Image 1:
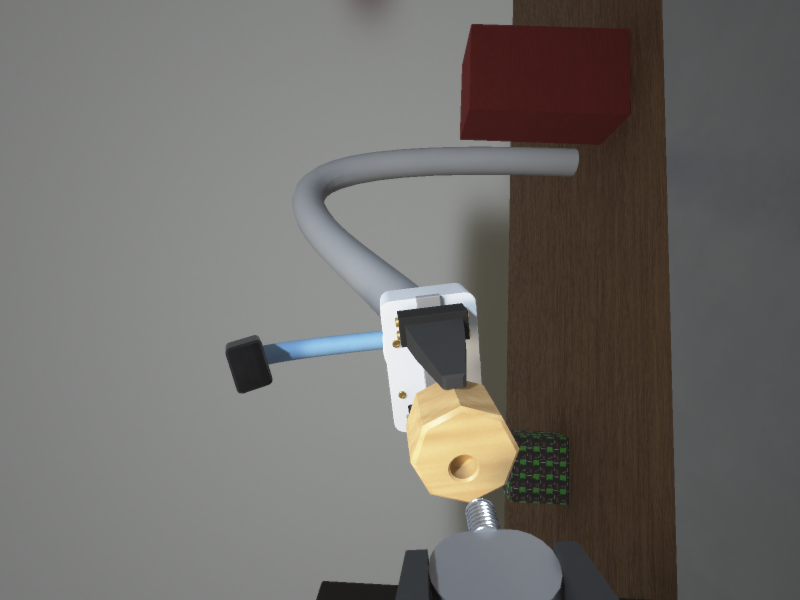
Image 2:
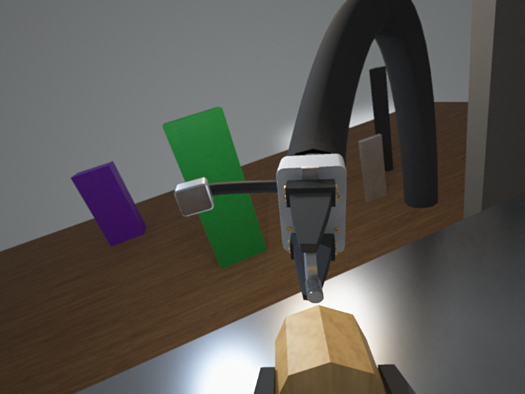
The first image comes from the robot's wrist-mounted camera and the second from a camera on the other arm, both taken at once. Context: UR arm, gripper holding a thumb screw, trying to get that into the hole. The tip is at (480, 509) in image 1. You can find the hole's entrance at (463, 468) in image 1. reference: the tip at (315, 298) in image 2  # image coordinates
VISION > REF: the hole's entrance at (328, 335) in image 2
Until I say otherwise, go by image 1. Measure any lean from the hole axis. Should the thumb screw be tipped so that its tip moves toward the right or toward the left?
Its tip should move toward the left.
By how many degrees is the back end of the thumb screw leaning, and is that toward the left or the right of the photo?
5°, toward the left.
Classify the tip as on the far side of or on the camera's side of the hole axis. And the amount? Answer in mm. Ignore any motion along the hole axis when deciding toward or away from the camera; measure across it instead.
camera's side, 2.7 mm
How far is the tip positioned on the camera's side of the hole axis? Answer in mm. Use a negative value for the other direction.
2.7
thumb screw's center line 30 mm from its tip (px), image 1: (497, 593)
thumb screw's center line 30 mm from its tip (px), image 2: (309, 263)
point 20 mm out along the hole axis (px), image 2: (322, 305)
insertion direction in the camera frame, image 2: [-0.06, 0.36, -0.93]
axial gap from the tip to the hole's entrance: 25.9 mm
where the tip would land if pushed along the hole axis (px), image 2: (323, 335)
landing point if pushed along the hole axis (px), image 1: (463, 462)
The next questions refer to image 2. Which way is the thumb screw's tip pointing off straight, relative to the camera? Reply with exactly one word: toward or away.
away
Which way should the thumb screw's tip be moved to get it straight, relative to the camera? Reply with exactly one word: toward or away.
toward
